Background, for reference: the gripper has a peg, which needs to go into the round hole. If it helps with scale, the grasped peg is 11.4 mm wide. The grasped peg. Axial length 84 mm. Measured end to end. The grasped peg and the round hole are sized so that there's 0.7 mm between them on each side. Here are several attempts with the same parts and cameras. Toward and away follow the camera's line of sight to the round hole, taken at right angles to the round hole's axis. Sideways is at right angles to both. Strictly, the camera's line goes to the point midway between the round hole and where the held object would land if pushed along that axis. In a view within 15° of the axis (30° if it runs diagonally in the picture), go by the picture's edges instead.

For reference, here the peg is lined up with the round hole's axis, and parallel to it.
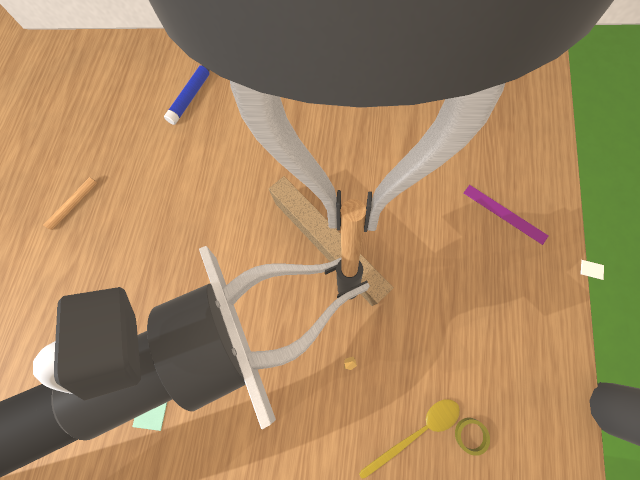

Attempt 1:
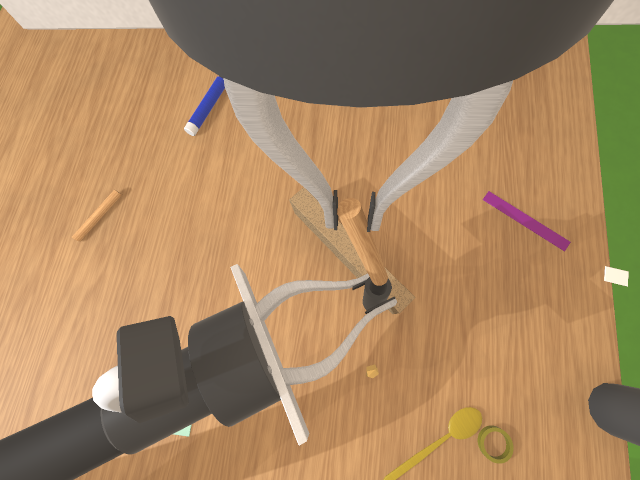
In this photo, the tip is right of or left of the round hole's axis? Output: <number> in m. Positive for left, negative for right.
0.001

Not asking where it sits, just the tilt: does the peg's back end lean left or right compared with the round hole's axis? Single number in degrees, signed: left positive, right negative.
15

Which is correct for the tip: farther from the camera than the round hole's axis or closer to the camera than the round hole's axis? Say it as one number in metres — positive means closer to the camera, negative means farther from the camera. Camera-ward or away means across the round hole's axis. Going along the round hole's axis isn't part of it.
-0.003

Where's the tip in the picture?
(379, 277)

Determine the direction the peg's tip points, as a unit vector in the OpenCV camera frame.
[0.32, 0.45, 0.83]

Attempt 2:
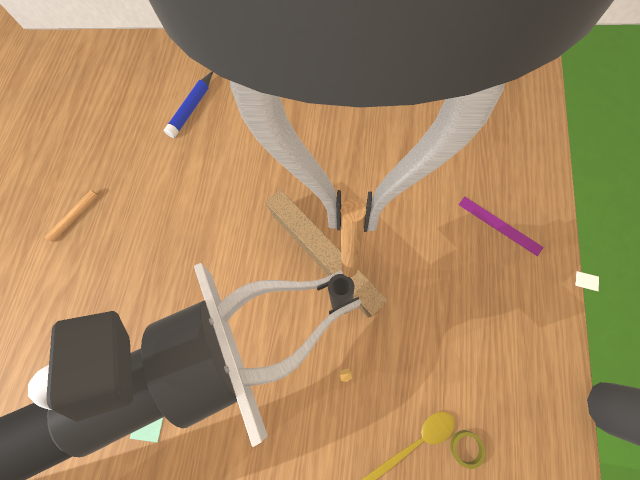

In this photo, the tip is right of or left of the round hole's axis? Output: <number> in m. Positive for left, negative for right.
-0.006

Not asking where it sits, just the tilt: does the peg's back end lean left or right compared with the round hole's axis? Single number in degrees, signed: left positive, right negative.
0

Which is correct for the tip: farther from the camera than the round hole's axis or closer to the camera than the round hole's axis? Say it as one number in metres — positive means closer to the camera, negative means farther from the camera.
-0.010

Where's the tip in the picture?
(349, 269)

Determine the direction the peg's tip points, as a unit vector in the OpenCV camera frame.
[0.06, 0.38, 0.92]

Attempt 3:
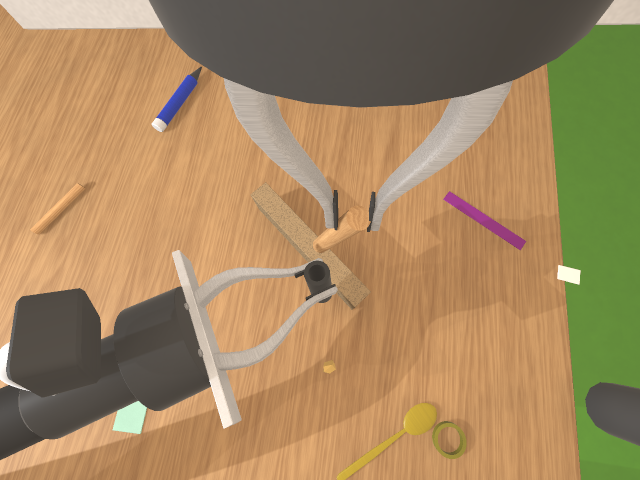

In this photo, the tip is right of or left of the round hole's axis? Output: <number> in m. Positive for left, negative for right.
-0.007

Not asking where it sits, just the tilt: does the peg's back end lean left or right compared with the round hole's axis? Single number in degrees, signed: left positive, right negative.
-12

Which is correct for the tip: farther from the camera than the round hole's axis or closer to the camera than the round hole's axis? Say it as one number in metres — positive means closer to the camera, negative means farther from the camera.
-0.016

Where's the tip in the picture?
(320, 245)

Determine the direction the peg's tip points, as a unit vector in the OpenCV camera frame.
[-0.21, 0.13, 0.97]

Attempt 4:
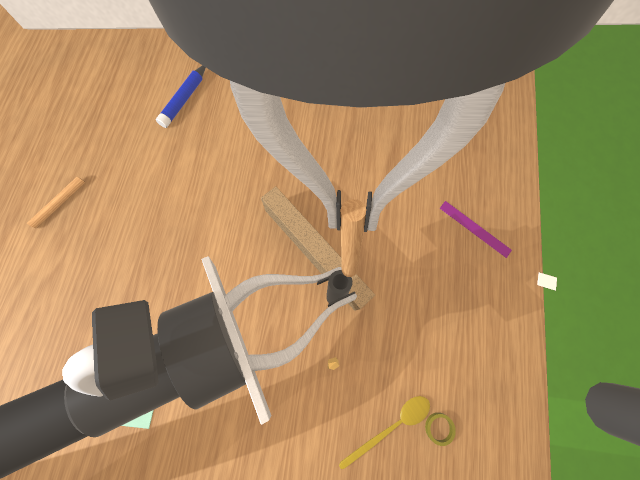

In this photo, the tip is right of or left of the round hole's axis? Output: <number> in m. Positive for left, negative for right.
-0.004

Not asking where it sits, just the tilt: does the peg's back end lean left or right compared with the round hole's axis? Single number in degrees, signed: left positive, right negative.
5

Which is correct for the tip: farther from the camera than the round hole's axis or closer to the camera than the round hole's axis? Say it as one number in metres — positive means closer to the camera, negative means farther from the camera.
-0.003

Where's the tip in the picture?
(349, 269)

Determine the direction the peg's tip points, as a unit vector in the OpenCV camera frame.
[0.06, 0.38, 0.92]

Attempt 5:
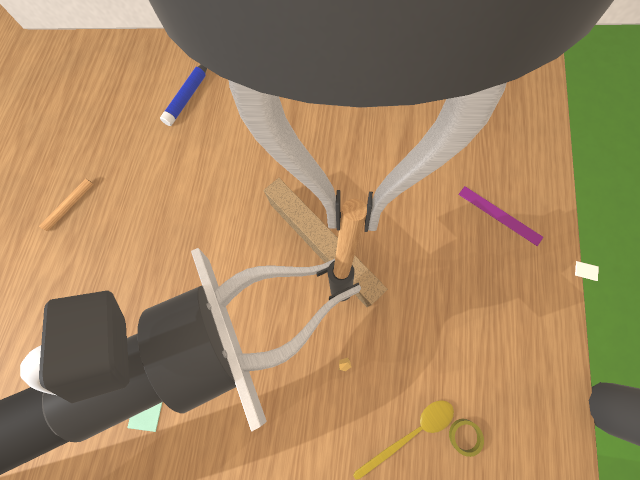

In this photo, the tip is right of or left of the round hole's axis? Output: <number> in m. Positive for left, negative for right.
0.000

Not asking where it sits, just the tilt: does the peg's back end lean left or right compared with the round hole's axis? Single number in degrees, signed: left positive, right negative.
-4

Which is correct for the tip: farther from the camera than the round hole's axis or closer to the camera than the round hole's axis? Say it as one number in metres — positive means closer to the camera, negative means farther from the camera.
0.000

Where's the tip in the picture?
(341, 271)

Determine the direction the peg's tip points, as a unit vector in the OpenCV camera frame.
[-0.01, 0.39, 0.92]

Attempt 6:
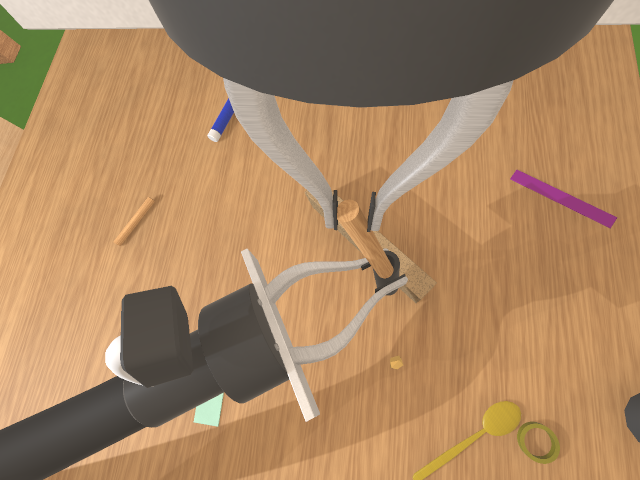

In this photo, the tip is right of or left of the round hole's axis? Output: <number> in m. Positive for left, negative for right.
0.001

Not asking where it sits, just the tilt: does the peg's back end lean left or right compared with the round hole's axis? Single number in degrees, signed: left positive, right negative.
10

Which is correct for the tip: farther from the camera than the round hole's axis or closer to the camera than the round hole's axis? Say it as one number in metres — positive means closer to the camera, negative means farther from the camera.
0.006

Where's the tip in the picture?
(385, 270)

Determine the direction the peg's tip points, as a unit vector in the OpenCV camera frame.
[0.38, 0.38, 0.84]

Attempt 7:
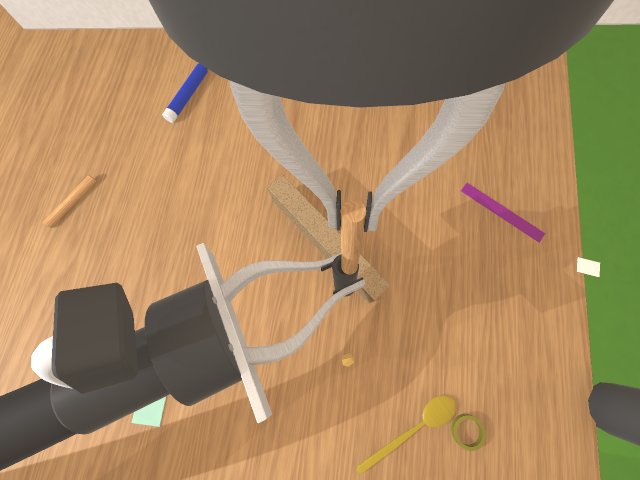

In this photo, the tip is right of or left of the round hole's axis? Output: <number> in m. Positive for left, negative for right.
-0.003

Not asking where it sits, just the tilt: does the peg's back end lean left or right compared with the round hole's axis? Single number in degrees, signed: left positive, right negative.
0

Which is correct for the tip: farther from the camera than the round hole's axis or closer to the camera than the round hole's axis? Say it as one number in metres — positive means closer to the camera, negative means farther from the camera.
0.001

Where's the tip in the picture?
(349, 266)

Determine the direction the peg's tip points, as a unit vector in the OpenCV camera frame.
[0.06, 0.35, 0.93]
